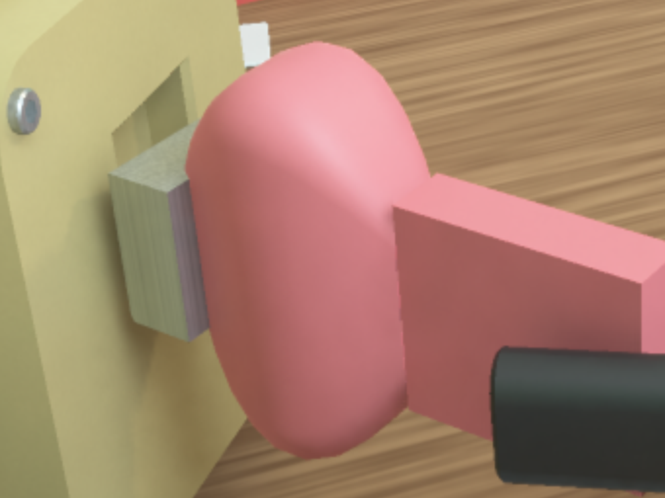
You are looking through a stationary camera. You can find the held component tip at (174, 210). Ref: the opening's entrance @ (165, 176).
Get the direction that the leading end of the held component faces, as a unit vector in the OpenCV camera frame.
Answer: [-0.82, -0.29, 0.50]
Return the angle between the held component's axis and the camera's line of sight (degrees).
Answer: 51.0 deg
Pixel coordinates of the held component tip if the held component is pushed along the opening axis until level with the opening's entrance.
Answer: (129, 206)
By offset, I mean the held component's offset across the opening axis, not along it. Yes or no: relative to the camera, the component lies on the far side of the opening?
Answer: No
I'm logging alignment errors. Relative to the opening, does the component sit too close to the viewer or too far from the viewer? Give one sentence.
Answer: It sits too close to the viewer.
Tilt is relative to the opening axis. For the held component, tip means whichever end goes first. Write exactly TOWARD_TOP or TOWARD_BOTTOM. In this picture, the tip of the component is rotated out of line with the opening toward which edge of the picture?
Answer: TOWARD_TOP
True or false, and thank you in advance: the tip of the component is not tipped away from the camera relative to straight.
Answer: False
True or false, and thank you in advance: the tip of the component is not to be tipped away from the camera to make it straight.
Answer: True
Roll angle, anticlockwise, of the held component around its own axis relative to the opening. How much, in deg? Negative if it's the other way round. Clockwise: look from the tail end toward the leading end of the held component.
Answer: 1.4
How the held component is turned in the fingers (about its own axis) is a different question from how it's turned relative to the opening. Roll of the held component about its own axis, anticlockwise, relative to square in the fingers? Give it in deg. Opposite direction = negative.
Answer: 0.4
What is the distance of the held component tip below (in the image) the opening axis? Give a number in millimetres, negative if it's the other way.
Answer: 4
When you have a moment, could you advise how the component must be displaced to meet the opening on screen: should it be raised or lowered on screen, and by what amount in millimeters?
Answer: Raised, 4 mm
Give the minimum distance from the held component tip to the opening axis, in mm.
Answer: 10 mm
